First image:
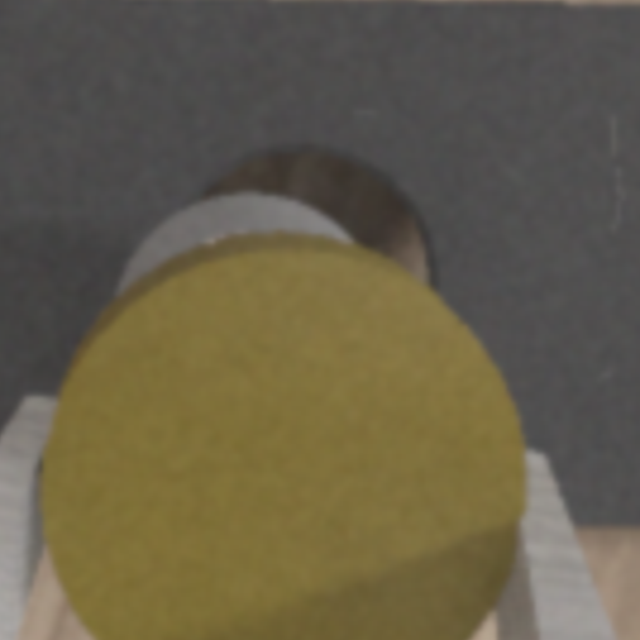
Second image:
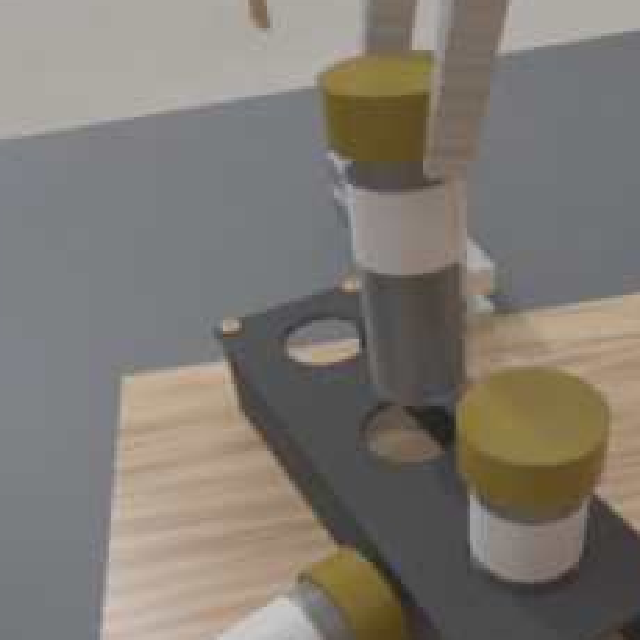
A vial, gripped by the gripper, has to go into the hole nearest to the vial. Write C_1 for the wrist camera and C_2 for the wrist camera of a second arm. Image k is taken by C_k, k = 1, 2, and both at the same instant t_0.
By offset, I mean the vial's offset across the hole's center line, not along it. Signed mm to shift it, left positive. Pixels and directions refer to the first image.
-6 mm

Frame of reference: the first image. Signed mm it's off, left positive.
6 mm

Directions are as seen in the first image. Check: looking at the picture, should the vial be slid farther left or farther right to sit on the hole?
Farther right

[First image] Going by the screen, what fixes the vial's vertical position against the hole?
Bring it higher

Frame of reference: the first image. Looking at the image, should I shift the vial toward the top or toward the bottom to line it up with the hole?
Shift it toward the top of the image.

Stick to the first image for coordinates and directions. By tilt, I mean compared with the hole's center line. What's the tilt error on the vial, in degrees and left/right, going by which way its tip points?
2° left

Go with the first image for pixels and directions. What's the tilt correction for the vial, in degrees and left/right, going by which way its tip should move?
2° right

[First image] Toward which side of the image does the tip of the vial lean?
Left
